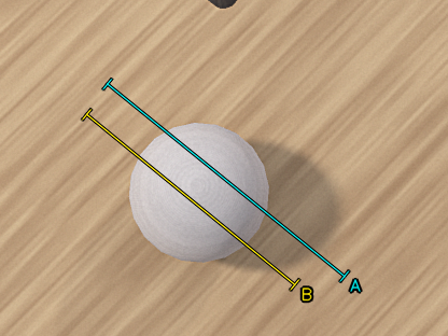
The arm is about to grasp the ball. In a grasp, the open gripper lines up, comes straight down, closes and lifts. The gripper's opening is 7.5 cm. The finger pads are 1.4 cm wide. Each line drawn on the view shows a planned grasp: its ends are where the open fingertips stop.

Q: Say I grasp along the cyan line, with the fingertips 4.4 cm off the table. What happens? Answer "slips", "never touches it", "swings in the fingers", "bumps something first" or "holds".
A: never touches it
